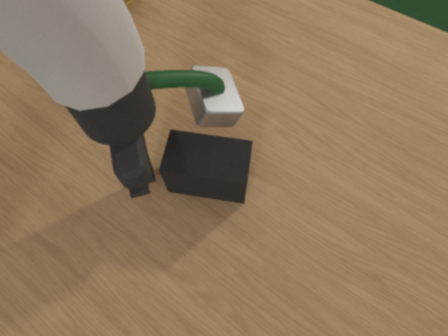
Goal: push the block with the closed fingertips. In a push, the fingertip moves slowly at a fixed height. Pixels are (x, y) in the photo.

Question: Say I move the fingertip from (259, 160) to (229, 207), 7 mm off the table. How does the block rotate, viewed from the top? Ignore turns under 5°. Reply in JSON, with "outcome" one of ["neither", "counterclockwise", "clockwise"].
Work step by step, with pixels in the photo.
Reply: In the photo, it goes mostly down.
The center of mass is at (208, 167). Projected to the push's height, it's at (209, 176).
The push's line passes right of the center of mass.
Pushing down, right of the center of mass, turns it clockwise.
Answer: {"outcome": "clockwise"}
